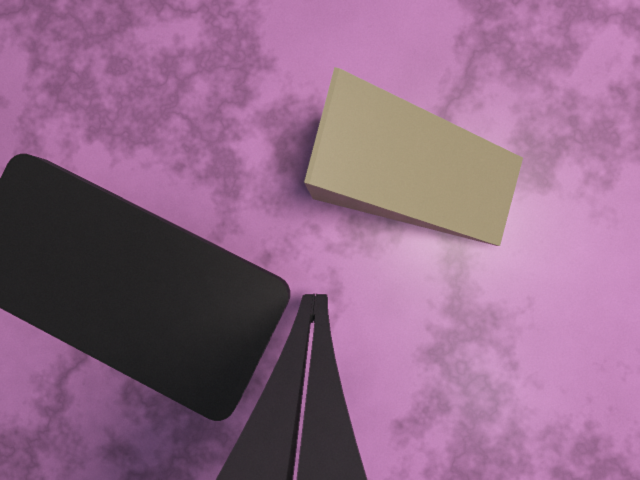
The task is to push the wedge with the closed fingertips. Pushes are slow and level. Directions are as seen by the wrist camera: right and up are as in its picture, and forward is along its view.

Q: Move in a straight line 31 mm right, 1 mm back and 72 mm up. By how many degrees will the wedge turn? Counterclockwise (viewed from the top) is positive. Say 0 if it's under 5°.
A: -18

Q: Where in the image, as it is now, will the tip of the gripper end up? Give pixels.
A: [383, 140]

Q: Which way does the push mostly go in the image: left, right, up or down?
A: up

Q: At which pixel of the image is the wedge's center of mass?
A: [393, 165]

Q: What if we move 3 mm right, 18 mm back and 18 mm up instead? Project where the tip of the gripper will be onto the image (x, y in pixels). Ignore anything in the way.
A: [323, 260]

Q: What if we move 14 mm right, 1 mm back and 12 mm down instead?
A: [345, 323]

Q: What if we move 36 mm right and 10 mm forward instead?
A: [389, 294]

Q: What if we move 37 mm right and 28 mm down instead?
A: [396, 358]
